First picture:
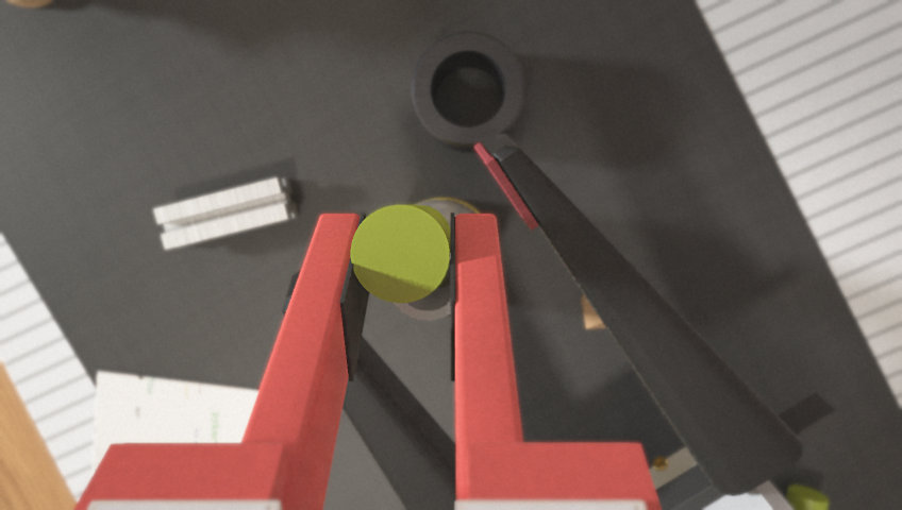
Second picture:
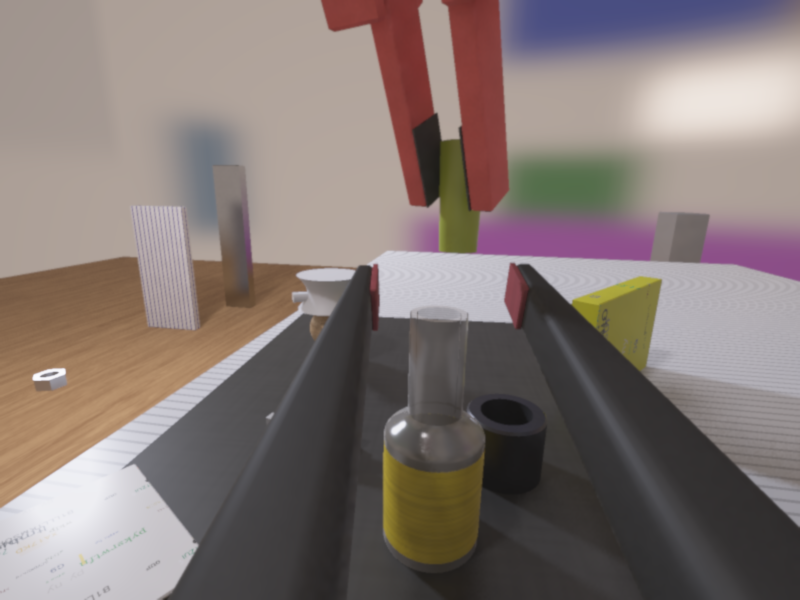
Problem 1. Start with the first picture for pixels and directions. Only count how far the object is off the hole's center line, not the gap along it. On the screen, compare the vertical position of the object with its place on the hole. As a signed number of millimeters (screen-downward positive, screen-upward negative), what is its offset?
-12.0 mm

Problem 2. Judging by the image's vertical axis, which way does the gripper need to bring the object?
Down
